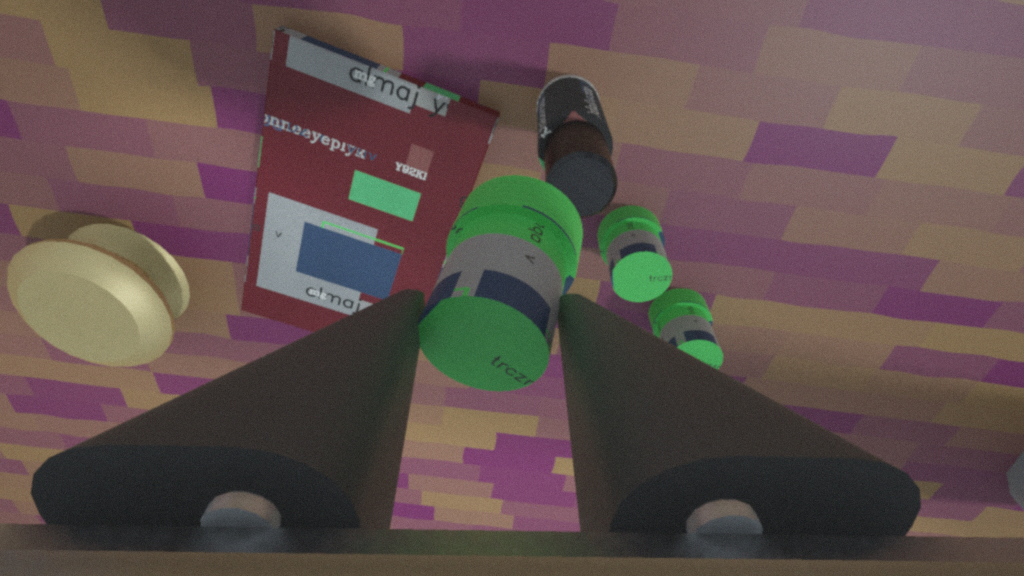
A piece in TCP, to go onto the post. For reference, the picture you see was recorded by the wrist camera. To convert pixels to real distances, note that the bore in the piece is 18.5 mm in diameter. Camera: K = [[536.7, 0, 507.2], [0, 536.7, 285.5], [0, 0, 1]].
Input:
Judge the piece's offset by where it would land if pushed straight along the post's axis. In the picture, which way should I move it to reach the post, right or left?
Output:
right

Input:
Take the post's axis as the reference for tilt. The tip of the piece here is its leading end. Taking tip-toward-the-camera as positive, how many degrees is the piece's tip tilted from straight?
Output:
6 degrees

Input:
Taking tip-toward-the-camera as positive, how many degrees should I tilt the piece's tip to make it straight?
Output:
-6 degrees

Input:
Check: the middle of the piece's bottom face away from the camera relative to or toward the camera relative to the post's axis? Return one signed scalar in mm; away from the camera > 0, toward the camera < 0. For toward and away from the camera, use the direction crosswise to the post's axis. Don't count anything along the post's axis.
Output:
-4.6

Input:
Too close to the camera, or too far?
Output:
Too close.

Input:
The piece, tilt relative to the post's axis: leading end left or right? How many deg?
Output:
Right, 10°

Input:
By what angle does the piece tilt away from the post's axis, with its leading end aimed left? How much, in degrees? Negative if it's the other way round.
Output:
-10
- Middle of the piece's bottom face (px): (520, 229)
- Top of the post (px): (581, 187)
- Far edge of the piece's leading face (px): (527, 277)
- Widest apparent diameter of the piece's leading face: 123 px
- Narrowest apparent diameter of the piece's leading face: 100 px
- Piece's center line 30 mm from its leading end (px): (483, 341)
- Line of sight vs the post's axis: 24°
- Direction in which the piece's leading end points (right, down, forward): [0.21, -0.64, 0.74]
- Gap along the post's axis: 27.2 mm
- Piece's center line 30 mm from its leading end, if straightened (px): (515, 327)
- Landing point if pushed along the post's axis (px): (523, 174)
